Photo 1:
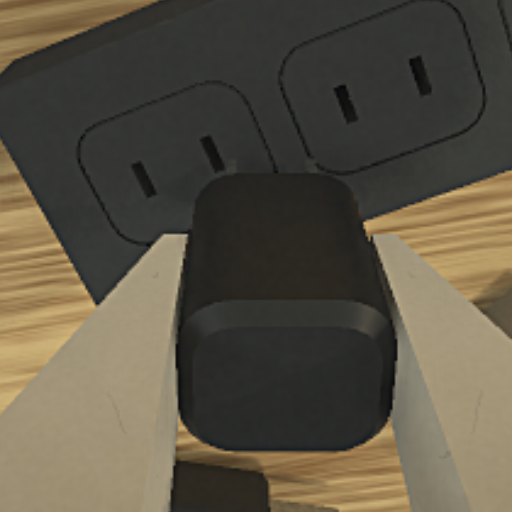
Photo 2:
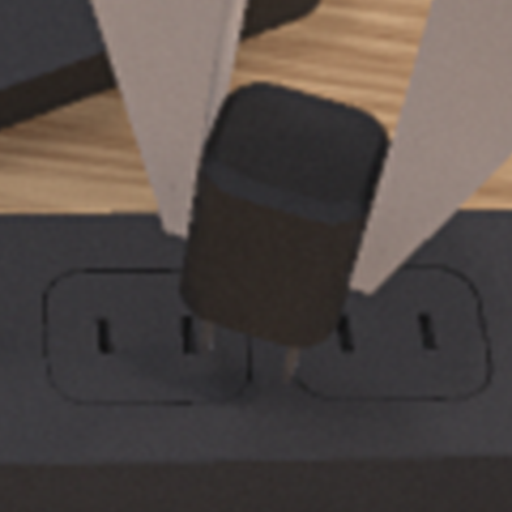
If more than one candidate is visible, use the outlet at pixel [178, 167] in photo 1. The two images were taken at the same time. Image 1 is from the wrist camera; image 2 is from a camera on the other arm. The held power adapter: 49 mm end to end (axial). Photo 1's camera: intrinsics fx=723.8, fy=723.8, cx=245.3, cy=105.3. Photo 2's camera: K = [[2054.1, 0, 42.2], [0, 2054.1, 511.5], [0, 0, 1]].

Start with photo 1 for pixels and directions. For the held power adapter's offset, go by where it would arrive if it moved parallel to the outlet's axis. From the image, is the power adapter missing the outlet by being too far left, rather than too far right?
No
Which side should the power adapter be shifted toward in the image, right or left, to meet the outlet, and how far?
Left, 15.5 mm
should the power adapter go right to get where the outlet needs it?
no
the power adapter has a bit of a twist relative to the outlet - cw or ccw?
cw
